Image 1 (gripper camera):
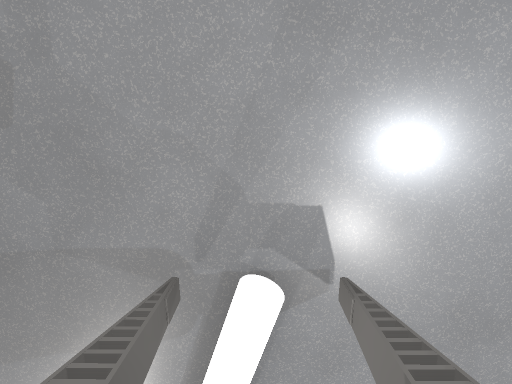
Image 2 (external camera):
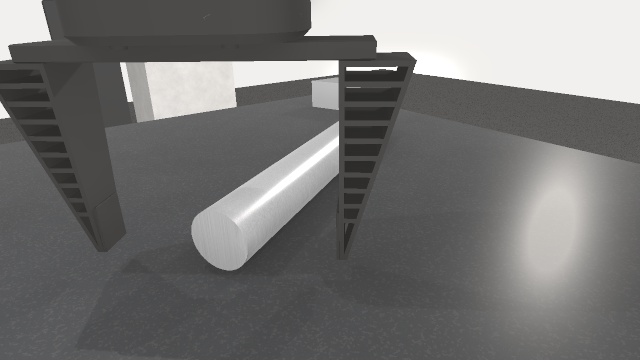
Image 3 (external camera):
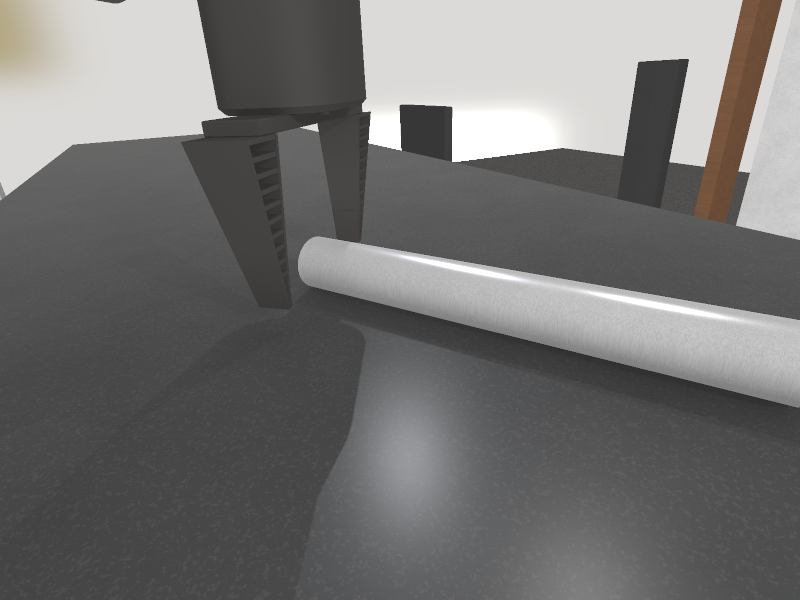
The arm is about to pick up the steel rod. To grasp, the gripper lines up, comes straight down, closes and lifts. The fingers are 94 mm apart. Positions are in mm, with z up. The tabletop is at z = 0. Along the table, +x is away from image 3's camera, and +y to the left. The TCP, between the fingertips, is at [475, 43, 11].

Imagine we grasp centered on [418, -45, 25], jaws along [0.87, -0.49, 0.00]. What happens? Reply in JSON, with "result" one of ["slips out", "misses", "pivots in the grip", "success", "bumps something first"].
{"result": "slips out"}
